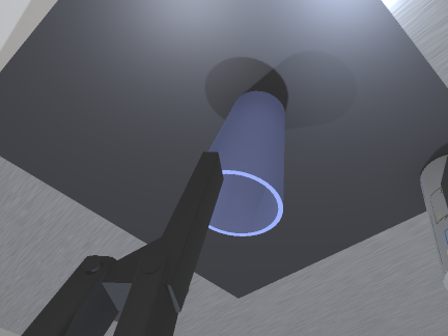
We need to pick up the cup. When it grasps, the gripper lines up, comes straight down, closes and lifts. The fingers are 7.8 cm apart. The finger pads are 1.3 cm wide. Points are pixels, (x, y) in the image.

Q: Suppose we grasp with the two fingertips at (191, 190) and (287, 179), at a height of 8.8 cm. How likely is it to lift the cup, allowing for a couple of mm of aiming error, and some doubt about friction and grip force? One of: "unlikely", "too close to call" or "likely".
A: too close to call
